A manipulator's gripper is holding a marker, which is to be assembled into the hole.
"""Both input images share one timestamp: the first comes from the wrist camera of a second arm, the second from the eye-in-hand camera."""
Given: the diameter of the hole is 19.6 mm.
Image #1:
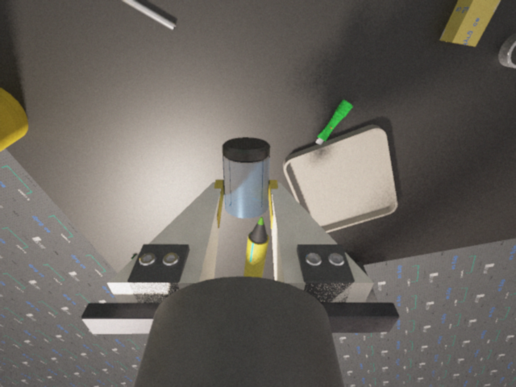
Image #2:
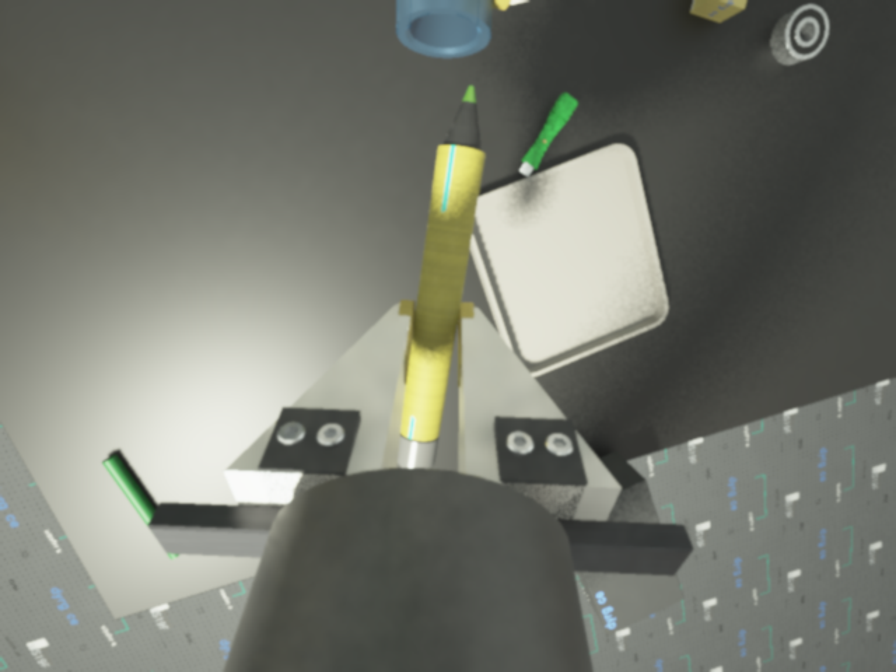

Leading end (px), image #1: (261, 217)
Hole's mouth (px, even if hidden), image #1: (246, 206)
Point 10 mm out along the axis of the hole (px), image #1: (246, 219)
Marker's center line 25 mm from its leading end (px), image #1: (257, 243)
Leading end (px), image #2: (471, 86)
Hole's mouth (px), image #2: (443, 35)
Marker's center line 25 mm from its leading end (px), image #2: (458, 172)
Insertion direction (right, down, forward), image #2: [0.04, -0.99, -0.13]
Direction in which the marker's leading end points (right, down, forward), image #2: [0.15, -0.96, -0.25]
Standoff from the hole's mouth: 10.9 mm
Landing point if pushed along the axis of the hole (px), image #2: (473, 47)
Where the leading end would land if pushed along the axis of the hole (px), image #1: (262, 203)
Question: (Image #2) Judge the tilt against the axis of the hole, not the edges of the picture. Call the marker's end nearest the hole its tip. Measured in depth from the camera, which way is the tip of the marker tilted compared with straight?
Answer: Toward the camera
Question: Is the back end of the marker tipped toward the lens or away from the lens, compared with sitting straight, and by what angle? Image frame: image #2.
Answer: Away from the lens, 7°
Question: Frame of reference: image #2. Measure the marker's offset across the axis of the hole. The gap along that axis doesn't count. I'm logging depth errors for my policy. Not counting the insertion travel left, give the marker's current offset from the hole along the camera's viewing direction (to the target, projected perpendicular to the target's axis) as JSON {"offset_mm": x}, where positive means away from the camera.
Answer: {"offset_mm": 6.4}
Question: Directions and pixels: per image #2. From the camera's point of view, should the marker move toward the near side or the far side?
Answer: Toward the near side.
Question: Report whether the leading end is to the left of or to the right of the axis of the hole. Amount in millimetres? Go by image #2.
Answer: 8.9 mm right
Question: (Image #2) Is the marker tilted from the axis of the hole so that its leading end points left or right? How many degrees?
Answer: 6 deg right
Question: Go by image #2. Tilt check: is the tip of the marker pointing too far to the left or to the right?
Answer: right
